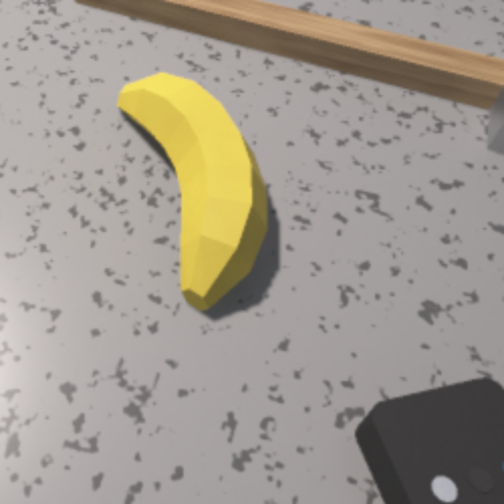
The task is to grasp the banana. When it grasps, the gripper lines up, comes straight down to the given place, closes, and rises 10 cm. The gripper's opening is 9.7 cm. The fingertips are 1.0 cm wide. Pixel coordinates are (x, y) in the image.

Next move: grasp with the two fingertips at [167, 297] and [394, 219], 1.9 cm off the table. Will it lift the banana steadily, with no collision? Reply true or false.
false
